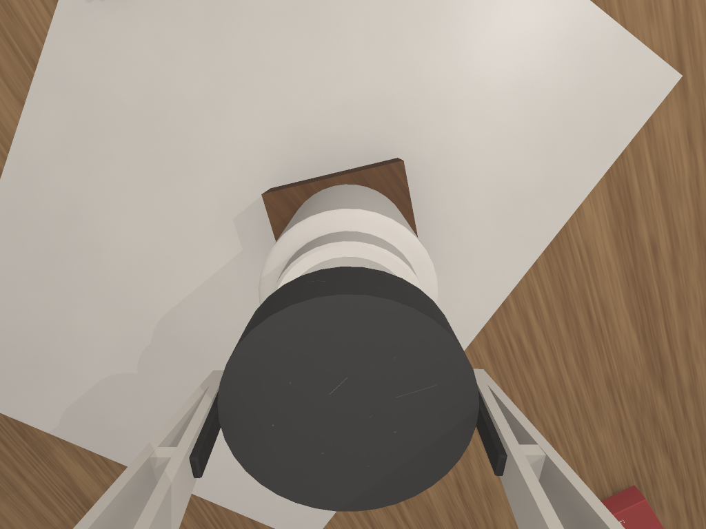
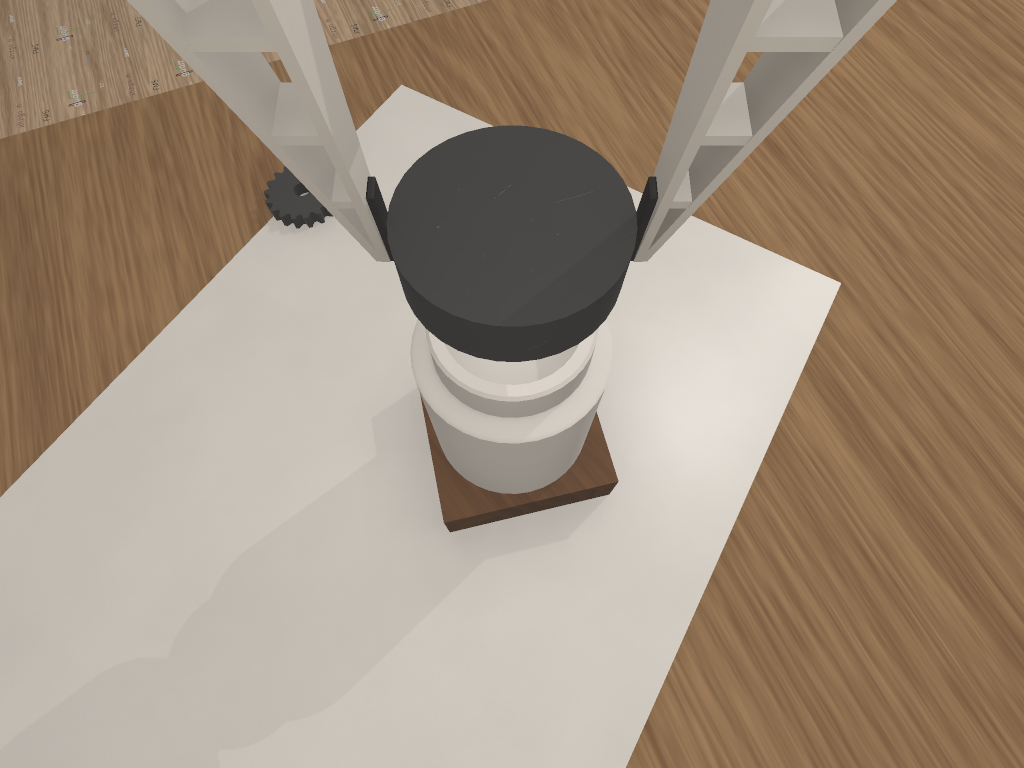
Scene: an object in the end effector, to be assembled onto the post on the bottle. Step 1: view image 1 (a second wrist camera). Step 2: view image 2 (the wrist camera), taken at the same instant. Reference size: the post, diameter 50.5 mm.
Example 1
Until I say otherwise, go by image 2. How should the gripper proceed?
It's lined up and straight, so push it straight on.
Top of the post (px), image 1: (348,318)
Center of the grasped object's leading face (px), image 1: (348,369)
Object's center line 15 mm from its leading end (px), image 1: (348,409)
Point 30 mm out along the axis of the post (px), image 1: (348,374)
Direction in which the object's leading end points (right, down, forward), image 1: [-0.01, -0.32, 0.95]
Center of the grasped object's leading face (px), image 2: (511,262)
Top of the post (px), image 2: (511,319)
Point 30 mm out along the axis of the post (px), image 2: (511,256)
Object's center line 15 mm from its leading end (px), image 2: (512,221)
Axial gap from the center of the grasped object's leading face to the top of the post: 27.8 mm
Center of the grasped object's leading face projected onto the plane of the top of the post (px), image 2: (511,319)
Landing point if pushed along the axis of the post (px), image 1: (348,319)
